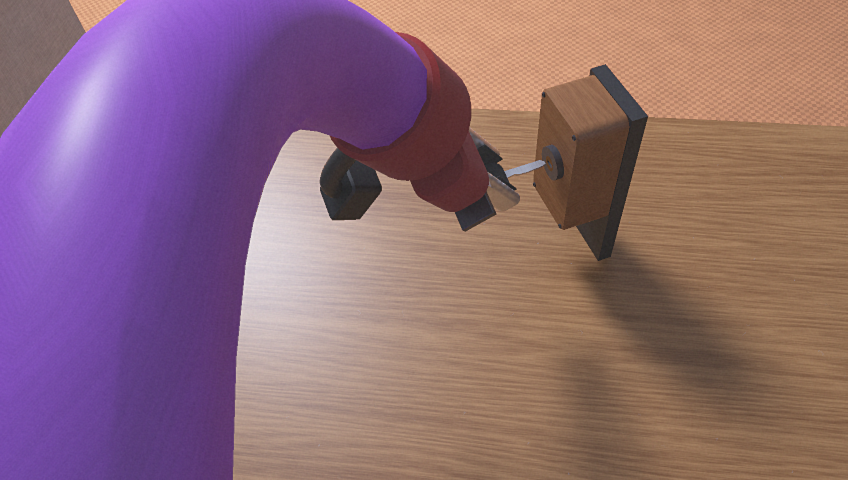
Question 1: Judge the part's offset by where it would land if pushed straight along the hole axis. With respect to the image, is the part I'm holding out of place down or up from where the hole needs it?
up
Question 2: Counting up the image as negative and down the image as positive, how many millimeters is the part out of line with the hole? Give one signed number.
-1.5 mm
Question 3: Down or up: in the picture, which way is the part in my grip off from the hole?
up
